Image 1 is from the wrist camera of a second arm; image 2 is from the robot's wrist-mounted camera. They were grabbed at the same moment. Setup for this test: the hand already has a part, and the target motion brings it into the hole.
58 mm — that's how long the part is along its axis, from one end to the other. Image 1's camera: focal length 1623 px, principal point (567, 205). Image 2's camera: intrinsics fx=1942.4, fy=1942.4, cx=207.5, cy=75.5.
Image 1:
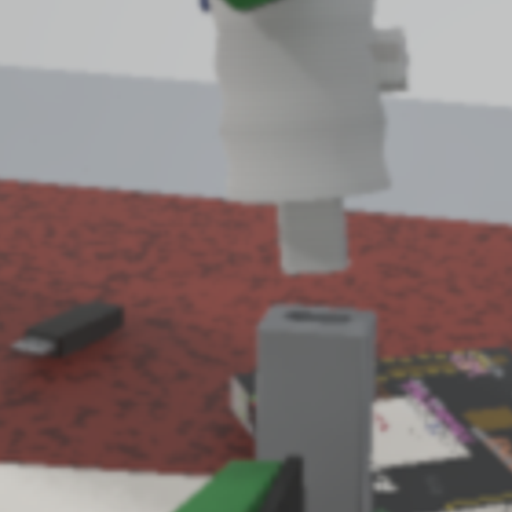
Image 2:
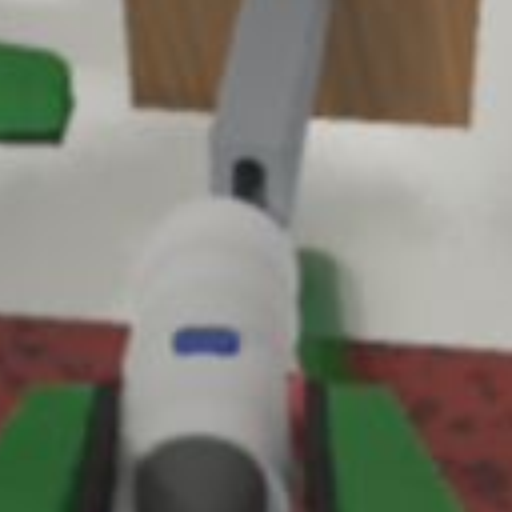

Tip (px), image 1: (316, 270)
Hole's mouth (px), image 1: (318, 317)
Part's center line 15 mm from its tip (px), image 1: (301, 96)
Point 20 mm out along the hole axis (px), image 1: (323, 93)
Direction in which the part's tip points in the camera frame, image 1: [0.06, 0.99, 0.14]
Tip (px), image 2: (221, 226)
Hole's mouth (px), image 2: (249, 188)
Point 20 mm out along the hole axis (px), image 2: (210, 369)
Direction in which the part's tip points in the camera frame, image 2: [0.05, -0.49, 0.87]
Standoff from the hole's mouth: 4.8 mm
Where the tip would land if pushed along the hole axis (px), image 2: (230, 186)
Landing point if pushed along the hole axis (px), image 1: (314, 322)
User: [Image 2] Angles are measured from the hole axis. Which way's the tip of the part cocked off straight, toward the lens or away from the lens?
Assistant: Away
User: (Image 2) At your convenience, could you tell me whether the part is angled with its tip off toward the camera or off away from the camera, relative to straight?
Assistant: Away
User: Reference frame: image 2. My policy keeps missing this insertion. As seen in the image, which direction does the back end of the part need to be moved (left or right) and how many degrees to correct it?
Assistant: Left, 5 degrees
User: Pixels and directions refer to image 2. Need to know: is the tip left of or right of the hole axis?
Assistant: Left
